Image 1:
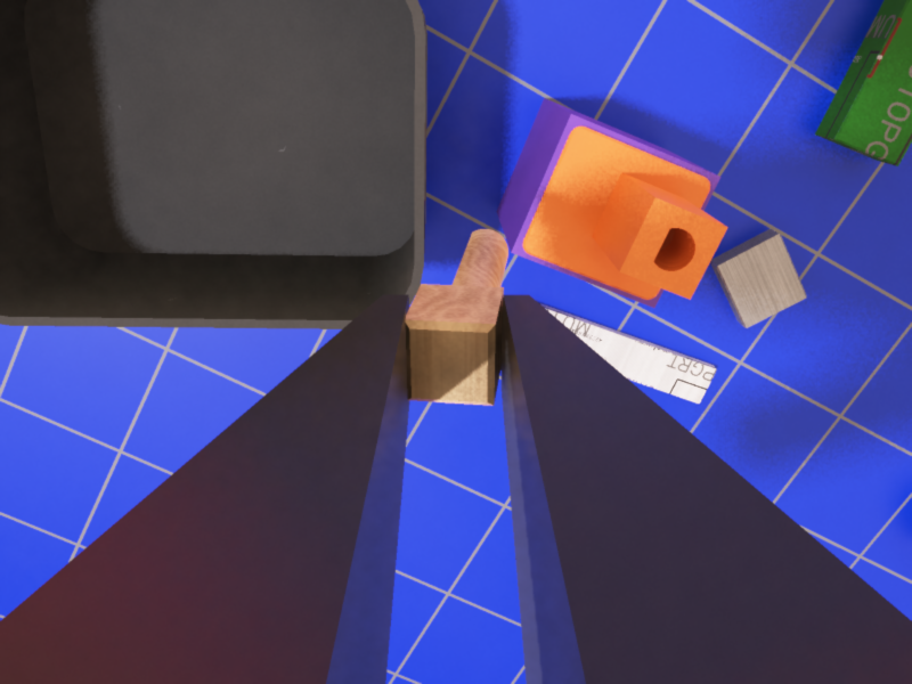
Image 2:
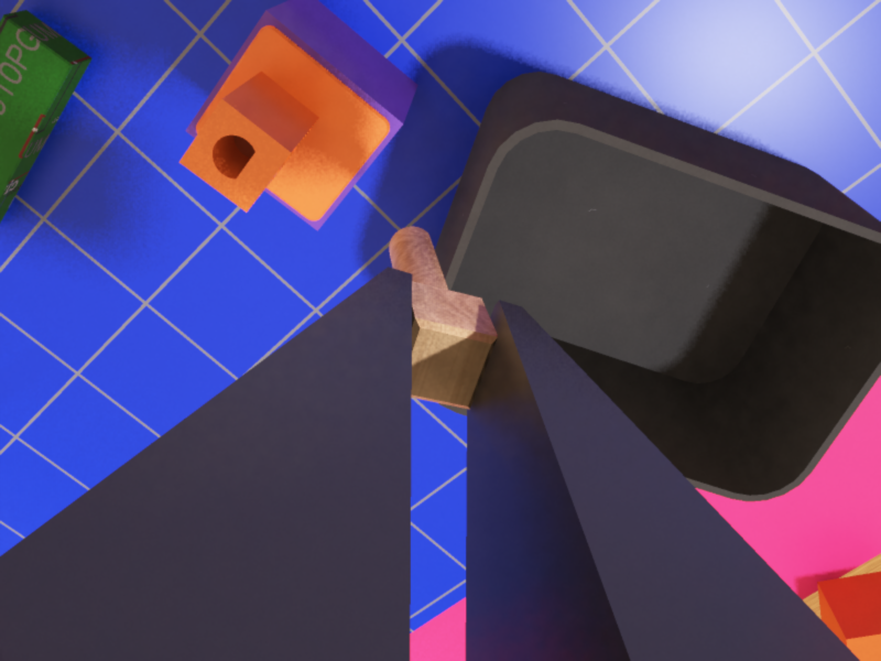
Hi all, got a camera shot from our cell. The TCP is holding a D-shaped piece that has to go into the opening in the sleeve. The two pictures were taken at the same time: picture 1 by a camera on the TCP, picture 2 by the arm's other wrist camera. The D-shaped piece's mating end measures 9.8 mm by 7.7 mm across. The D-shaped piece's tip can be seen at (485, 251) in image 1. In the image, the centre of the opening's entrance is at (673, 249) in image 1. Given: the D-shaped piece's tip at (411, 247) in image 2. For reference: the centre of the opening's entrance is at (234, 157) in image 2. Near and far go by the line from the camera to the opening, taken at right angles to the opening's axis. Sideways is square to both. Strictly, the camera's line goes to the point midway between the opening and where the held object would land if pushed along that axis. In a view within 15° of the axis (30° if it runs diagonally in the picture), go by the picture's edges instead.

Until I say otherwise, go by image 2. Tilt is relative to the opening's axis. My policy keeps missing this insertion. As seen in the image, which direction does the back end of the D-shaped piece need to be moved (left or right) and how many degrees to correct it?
Left, 8 degrees
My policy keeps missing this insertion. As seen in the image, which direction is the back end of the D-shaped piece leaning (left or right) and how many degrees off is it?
Right, 8 degrees
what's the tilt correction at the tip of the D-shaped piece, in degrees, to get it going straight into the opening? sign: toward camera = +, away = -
+6°
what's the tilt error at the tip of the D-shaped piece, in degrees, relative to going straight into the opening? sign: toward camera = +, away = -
-6°
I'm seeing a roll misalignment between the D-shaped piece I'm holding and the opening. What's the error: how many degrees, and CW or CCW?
22° CCW
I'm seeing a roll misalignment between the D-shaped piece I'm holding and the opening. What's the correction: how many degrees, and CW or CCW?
22° CW
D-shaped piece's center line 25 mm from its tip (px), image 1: (471, 294)
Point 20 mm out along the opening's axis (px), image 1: (700, 273)
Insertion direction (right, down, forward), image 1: [-0.03, -0.35, 0.94]
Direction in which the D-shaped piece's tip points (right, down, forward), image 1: [0.13, -0.42, 0.90]
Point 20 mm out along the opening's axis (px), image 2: (207, 184)
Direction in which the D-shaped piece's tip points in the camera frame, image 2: [-0.13, -0.44, 0.89]
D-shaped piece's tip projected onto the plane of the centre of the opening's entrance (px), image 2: (415, 228)
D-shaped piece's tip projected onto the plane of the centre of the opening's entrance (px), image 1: (482, 237)
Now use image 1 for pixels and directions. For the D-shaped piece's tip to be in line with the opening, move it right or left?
Right
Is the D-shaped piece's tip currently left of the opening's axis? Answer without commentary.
Yes
